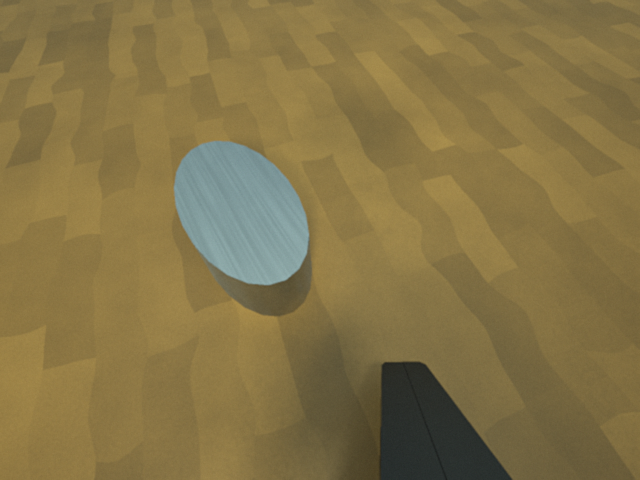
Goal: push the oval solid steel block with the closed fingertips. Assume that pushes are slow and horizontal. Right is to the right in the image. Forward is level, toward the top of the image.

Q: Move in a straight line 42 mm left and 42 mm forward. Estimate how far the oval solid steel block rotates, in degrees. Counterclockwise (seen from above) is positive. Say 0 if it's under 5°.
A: 0
